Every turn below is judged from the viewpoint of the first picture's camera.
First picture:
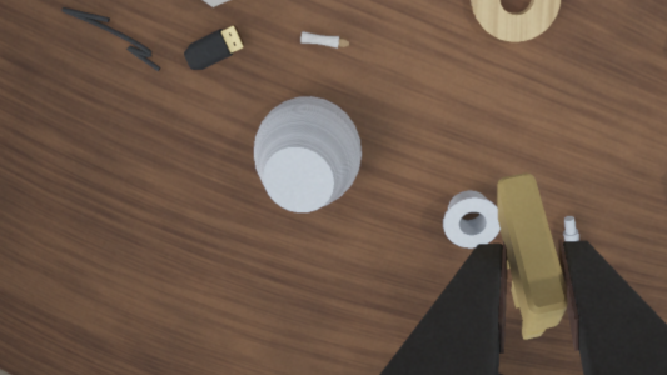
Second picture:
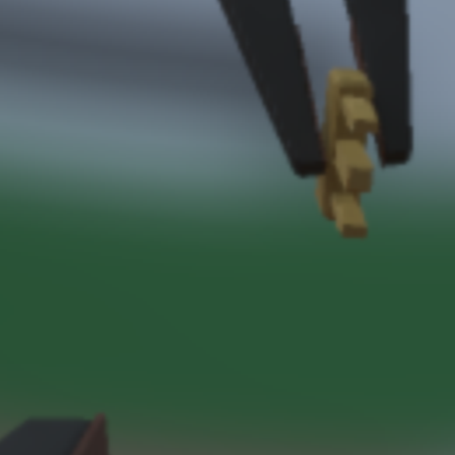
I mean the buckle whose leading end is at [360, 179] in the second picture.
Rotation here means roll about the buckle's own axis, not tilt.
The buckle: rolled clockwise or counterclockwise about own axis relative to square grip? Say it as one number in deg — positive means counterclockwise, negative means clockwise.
12

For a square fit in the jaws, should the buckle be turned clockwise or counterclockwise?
Clockwise
